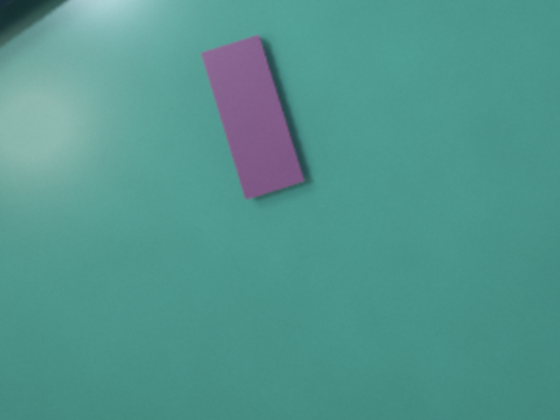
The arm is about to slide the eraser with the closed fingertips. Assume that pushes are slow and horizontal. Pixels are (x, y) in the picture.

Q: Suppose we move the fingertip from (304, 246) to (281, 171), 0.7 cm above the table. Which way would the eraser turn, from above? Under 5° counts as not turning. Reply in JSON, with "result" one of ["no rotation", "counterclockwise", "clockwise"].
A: {"result": "no rotation"}
